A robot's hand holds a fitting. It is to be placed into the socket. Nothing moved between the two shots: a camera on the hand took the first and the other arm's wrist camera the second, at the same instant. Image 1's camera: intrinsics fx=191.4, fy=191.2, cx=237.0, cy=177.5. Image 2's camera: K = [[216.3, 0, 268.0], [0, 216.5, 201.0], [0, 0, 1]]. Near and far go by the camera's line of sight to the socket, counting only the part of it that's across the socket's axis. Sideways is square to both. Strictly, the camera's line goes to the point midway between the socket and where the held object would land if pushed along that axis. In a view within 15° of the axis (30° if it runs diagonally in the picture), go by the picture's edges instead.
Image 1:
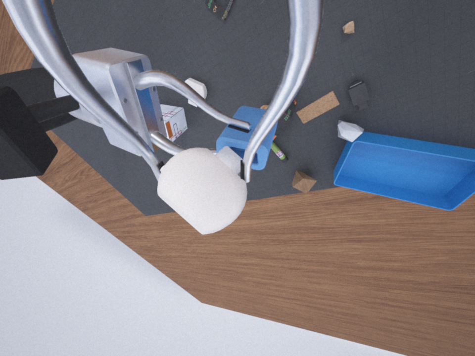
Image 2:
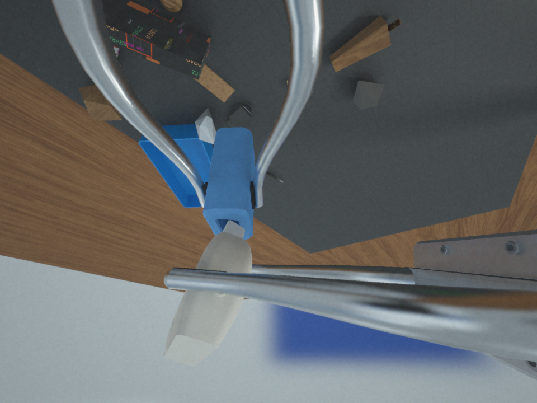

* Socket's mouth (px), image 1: [241, 155]
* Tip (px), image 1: [235, 157]
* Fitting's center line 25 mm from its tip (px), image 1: [214, 178]
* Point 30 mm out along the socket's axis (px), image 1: [230, 180]
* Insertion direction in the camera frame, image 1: [0.28, -0.65, 0.70]
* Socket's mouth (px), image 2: [230, 229]
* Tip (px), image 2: [231, 235]
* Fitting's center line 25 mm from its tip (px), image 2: [216, 274]
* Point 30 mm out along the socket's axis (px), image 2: [226, 281]
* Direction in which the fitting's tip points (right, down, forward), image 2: [0.15, -0.64, 0.76]
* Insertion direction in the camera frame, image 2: [-0.01, -0.86, 0.51]
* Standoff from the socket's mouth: 6 mm
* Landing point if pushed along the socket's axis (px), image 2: [231, 226]
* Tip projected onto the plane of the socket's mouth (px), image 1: [237, 153]

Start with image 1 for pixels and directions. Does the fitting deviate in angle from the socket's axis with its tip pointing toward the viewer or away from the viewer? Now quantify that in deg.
Toward, 15 degrees

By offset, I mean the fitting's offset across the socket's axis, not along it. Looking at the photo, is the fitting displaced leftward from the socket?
Yes

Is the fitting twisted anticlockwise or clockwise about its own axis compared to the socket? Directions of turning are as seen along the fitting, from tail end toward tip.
Clockwise

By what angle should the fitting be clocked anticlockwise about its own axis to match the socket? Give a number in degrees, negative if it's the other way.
24

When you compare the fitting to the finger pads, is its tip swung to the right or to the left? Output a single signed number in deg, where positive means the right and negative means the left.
36

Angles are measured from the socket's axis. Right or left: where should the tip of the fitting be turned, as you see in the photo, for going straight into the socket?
left

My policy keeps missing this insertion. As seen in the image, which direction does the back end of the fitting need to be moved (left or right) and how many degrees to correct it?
Right, 15 degrees

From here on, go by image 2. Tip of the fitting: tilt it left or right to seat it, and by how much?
Left by 12°

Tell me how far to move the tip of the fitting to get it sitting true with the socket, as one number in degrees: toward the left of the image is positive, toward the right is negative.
12°
